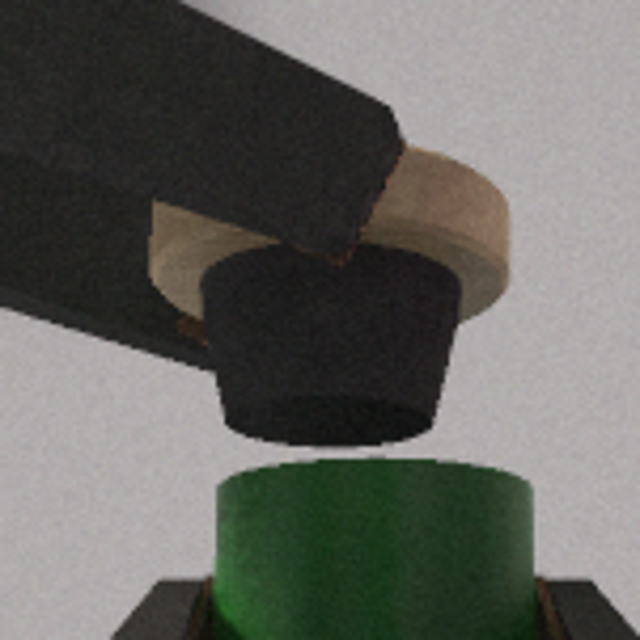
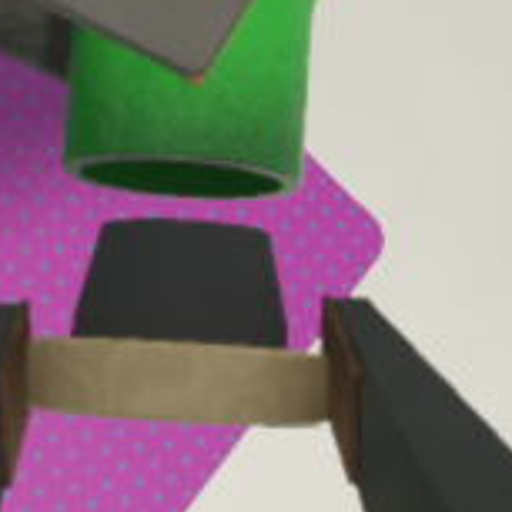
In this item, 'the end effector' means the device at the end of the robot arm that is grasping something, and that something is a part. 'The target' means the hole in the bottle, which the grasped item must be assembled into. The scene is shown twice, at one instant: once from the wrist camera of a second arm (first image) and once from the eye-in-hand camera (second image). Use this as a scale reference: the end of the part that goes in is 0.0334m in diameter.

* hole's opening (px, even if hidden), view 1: [374, 489]
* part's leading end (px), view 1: [329, 423]
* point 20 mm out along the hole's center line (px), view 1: [374, 337]
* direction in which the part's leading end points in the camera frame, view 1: [-0.01, 0.98, -0.21]
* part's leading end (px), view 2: [185, 230]
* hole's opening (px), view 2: [180, 180]
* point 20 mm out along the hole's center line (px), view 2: [171, 302]
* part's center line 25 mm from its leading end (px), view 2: [176, 390]
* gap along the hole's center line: 0.89 cm
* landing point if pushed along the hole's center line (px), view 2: [189, 174]
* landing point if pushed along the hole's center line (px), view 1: [328, 492]

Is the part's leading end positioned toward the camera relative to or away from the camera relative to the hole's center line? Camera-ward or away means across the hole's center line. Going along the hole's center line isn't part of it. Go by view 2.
toward

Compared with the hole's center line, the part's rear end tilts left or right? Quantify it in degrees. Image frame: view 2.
right, 1°

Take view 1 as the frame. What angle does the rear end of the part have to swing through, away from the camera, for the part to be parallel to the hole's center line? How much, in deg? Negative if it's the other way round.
-1
